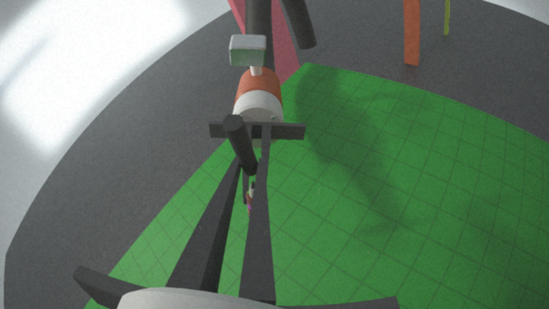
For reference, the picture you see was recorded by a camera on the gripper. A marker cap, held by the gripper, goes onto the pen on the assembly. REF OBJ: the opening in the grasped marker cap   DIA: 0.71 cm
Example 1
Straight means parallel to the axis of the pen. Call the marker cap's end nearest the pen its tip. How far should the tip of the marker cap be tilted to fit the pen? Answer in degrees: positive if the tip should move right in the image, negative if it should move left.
-10°
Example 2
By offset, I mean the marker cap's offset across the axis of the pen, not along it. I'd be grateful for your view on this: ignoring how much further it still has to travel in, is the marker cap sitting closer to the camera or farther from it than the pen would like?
farther
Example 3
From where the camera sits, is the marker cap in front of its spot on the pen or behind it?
behind
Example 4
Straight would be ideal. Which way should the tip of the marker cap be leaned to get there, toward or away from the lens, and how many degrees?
Toward the lens, 5°
